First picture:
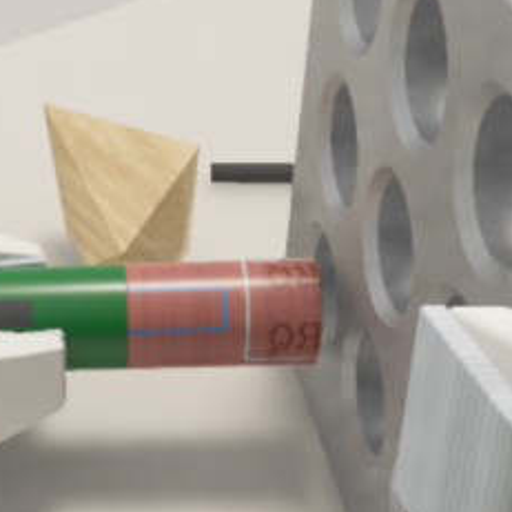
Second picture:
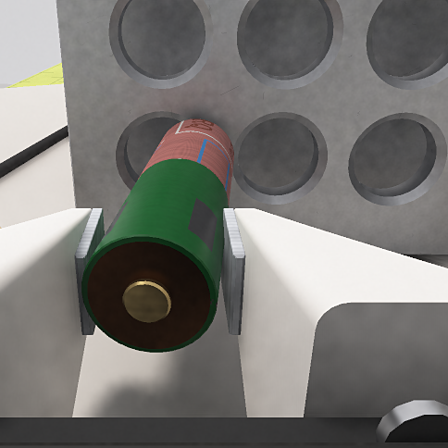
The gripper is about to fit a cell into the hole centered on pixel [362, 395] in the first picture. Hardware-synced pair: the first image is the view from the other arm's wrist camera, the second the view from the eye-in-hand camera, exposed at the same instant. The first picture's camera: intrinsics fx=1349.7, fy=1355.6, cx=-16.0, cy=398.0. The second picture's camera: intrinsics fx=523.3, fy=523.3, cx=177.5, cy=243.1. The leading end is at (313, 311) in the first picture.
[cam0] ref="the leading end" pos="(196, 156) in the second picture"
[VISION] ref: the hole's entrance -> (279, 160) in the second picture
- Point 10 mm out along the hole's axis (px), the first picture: (300, 400)
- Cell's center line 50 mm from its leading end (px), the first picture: (22, 319)
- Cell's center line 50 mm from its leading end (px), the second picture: (165, 247)
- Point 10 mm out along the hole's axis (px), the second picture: (285, 172)
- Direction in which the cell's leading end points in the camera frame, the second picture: [0.13, -0.44, 0.89]
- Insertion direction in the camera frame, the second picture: [0.04, -0.44, 0.90]
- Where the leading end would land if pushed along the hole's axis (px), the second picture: (196, 152)
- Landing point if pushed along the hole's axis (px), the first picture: (331, 309)

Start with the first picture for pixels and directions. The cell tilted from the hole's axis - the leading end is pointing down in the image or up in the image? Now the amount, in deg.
Down, 3 deg

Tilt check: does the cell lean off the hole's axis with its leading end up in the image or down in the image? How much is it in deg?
Down, 3 deg

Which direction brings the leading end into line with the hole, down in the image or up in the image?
Down

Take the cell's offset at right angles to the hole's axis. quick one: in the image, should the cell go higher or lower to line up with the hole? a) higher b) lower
b

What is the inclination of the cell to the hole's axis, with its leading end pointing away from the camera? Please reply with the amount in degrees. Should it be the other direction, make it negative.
-4

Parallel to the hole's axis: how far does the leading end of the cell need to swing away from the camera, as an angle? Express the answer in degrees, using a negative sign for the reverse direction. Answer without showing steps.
4

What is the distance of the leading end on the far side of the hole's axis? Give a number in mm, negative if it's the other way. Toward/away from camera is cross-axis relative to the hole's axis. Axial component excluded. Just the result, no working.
14.5

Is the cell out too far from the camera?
Yes

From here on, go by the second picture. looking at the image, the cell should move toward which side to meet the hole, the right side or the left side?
the right side

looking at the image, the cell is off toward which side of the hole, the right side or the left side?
the left side
